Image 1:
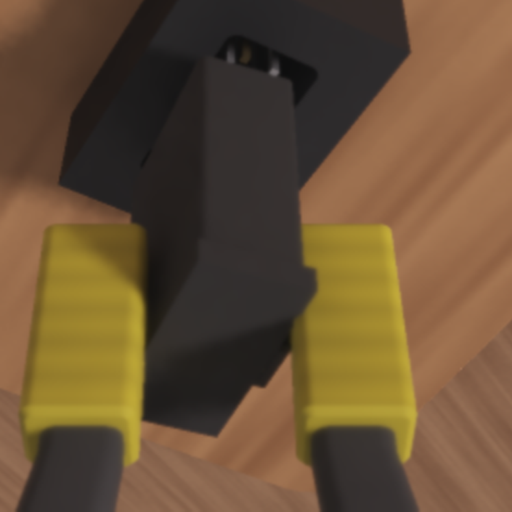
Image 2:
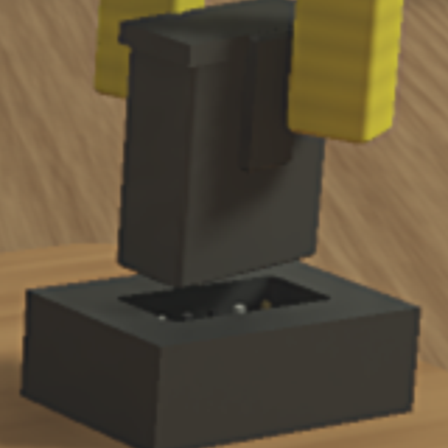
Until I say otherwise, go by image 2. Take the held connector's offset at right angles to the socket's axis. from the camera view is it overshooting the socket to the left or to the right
to the left
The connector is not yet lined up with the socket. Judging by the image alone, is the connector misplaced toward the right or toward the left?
Toward the left
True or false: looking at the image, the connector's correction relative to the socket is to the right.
True
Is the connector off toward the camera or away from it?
away
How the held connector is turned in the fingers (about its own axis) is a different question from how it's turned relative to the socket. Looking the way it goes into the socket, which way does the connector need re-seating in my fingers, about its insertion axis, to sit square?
Counterclockwise
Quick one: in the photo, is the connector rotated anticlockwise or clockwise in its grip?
It's rotated clockwise in its grip.
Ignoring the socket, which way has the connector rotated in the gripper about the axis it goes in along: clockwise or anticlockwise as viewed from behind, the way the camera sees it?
clockwise
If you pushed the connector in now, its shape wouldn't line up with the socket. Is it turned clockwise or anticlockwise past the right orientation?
It's turned anticlockwise past it.
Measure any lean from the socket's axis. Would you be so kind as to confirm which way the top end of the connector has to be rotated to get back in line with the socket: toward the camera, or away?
Away
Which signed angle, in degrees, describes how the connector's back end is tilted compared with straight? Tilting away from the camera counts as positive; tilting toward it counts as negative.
-4°
